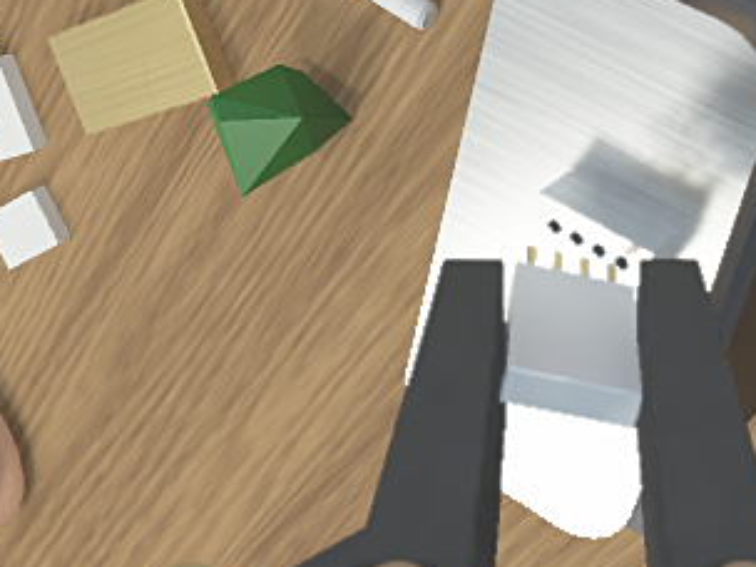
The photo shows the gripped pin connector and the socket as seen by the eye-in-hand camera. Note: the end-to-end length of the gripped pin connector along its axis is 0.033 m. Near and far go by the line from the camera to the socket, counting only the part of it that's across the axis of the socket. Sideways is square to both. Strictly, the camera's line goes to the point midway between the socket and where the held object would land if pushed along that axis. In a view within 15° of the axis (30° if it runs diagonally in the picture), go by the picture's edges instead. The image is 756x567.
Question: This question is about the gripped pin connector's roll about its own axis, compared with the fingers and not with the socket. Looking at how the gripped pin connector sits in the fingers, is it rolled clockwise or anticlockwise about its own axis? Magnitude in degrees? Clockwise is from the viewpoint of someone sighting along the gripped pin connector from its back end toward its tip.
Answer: clockwise, 13°

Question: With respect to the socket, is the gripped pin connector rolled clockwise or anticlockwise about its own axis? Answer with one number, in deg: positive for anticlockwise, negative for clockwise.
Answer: 2

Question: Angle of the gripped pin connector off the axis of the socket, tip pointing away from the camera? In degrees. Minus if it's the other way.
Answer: 22

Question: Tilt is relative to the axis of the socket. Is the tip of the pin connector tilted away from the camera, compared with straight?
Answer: Yes

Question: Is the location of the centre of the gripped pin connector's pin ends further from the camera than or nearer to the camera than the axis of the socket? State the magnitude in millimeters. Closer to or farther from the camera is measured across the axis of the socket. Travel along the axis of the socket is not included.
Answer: 0 mm

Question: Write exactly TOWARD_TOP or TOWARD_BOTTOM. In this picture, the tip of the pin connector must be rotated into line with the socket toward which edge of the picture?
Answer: TOWARD_BOTTOM

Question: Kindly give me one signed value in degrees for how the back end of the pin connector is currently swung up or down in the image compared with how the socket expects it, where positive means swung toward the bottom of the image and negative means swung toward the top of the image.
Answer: +21°

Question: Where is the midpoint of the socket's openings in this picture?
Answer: x=587, y=245

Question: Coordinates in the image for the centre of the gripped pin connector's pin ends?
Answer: x=571, y=258

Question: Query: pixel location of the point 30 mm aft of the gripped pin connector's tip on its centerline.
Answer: x=571, y=386

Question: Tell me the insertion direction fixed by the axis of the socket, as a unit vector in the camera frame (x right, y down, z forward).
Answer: [0.50, -0.27, 0.82]

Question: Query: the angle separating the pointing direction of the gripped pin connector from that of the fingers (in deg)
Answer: 0°

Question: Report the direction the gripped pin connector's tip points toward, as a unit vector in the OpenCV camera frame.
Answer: [0.00, -0.31, 0.95]

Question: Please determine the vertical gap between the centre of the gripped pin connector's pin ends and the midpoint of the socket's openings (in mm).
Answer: 4 mm

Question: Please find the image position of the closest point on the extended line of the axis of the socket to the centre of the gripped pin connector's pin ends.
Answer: x=571, y=258

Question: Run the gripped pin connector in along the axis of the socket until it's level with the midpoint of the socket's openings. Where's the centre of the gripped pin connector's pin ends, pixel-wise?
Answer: x=587, y=245
